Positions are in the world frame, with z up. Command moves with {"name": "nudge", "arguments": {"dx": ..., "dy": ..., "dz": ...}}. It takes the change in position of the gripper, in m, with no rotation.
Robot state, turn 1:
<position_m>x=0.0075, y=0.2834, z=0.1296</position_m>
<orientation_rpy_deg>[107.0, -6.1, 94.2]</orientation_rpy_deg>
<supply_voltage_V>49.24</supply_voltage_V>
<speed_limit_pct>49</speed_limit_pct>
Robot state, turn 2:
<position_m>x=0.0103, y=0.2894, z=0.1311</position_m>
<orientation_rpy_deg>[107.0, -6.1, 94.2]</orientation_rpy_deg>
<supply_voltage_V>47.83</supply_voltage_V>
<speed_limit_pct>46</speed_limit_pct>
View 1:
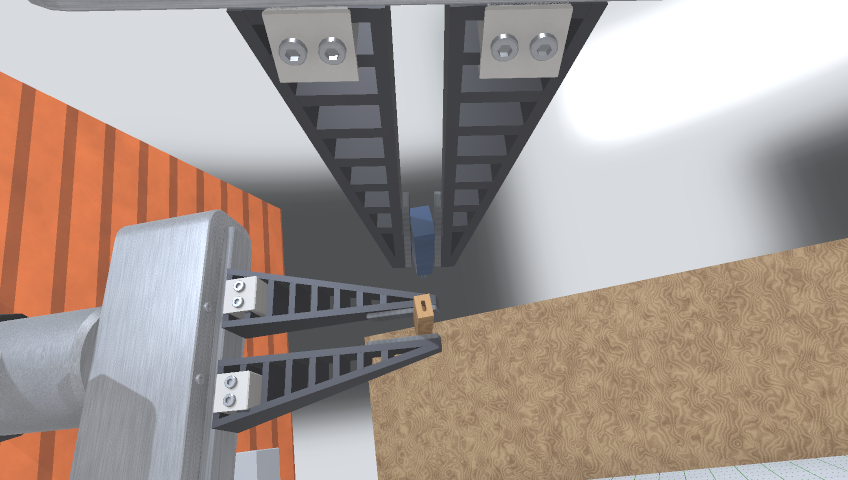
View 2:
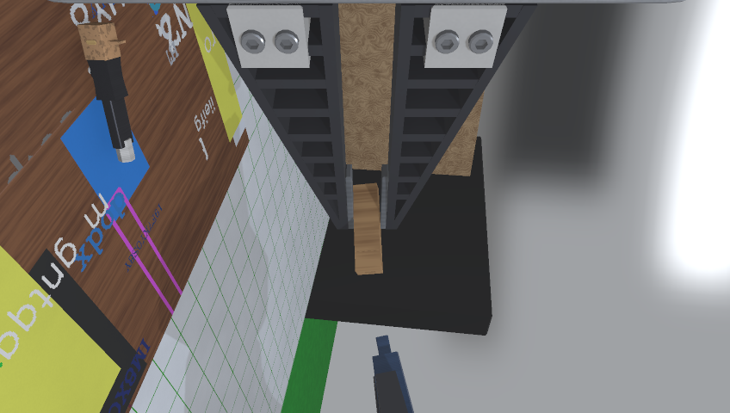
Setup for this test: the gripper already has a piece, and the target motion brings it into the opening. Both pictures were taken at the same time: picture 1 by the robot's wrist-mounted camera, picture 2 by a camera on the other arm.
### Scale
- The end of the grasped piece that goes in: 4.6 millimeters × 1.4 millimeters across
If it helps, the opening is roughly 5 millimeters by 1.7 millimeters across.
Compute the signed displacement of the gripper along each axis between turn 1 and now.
x=0.0028, y=0.0060, z=0.0015
